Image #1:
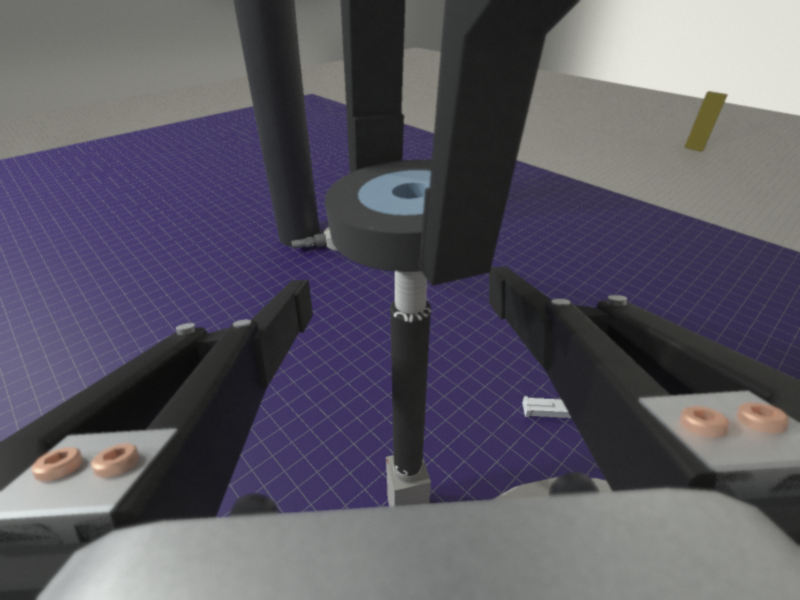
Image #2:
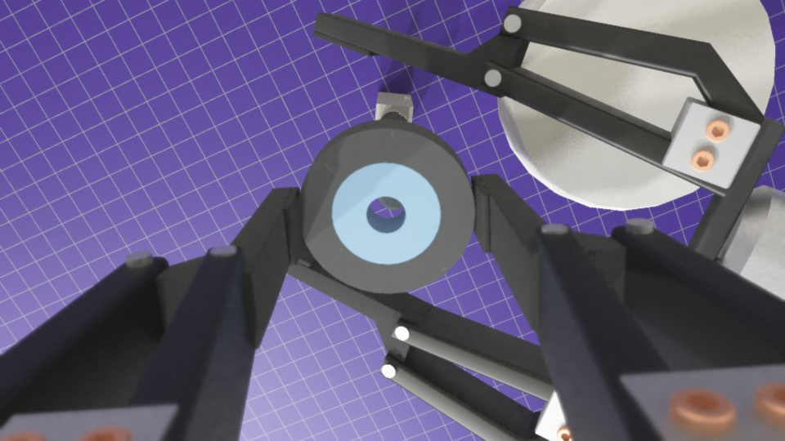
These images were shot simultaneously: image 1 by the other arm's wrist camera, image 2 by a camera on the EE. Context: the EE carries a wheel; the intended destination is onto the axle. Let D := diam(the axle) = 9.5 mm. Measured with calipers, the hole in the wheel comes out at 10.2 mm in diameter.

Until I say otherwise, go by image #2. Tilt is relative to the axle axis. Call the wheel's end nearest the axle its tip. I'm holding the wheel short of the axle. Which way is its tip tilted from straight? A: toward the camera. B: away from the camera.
A
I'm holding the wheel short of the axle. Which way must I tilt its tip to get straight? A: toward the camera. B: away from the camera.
B
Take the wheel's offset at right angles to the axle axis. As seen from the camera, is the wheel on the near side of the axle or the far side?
near
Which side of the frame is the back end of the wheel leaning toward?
Left
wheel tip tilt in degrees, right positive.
2.1
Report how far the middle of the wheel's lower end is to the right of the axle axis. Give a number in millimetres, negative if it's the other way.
-1.9
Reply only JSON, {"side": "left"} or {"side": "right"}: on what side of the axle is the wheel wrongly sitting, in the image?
{"side": "left"}
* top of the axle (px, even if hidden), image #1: [411, 257]
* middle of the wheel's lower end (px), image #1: [412, 227]
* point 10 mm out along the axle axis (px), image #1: [411, 226]
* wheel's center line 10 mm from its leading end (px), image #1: [411, 193]
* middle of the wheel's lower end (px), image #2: [387, 200]
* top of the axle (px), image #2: [394, 195]
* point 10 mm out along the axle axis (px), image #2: [394, 205]
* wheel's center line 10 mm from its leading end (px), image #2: [386, 213]
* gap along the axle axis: 8.5 mm
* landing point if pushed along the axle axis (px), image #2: [387, 191]
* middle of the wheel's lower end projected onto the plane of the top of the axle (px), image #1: [412, 253]
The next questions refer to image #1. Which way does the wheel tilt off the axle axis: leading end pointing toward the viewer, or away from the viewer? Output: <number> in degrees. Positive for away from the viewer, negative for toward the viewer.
-1.0
